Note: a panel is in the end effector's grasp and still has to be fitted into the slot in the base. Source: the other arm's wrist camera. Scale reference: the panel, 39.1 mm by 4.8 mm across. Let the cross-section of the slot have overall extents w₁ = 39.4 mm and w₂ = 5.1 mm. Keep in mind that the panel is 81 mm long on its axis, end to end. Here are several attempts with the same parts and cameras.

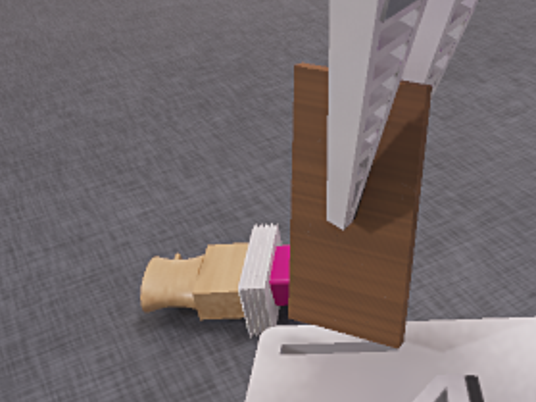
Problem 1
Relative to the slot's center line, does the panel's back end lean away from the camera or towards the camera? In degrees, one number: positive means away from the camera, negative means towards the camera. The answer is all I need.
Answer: 10
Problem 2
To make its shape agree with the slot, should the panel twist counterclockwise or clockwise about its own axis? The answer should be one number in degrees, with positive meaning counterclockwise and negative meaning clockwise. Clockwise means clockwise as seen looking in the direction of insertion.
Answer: 21
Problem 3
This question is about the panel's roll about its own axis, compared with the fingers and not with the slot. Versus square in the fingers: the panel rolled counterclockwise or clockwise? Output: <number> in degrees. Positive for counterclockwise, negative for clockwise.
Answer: 7

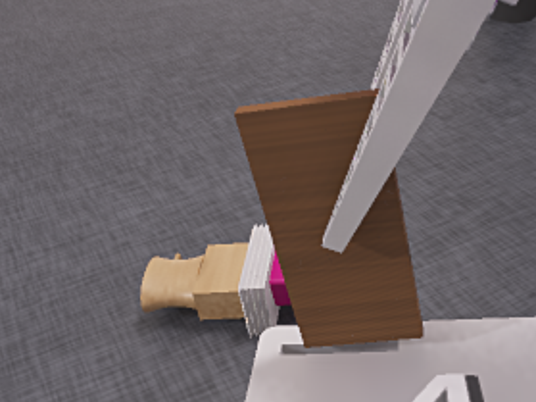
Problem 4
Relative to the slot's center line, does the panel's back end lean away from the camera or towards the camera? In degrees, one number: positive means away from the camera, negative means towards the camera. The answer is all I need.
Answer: 4
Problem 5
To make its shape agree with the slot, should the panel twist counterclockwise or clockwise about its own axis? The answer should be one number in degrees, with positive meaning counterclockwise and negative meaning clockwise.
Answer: 3
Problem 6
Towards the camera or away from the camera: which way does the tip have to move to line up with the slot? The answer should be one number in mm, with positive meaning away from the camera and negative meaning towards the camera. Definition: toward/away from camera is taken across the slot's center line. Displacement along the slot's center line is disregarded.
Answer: 2
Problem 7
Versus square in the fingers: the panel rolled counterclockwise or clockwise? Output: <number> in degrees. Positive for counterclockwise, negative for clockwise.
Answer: 1

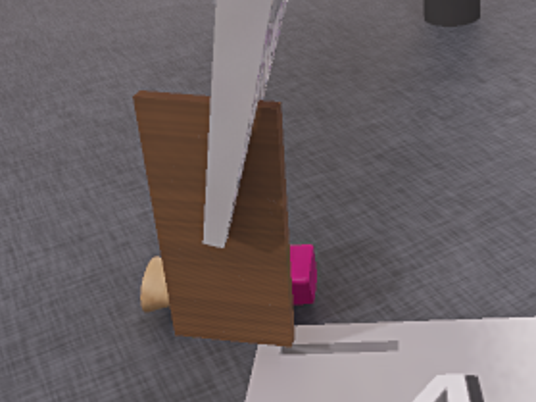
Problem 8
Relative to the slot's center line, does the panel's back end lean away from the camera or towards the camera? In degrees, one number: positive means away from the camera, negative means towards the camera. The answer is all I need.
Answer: 3
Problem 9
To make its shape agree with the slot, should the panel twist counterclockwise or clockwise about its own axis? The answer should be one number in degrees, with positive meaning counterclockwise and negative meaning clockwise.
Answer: 6
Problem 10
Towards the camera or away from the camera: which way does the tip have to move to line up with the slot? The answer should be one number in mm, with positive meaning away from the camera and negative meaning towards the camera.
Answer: -11
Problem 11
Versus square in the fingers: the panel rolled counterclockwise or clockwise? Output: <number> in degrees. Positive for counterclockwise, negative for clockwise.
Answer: -7

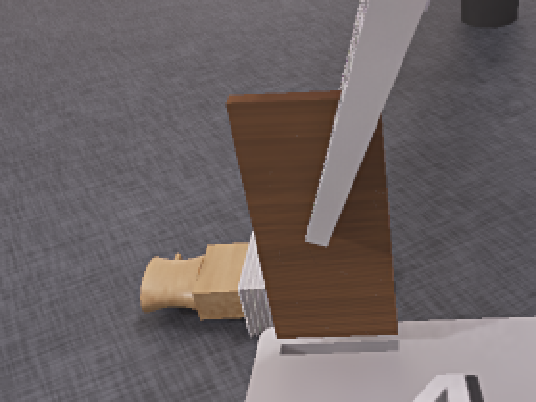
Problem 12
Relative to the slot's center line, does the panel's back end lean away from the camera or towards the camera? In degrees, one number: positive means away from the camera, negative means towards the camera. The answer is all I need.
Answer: 0
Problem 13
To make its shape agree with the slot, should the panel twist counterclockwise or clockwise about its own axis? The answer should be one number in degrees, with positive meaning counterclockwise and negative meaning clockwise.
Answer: 0
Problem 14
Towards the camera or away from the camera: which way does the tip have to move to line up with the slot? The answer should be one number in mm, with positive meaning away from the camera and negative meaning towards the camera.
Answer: 0
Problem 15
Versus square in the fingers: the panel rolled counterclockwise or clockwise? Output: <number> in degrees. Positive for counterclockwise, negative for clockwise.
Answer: 0
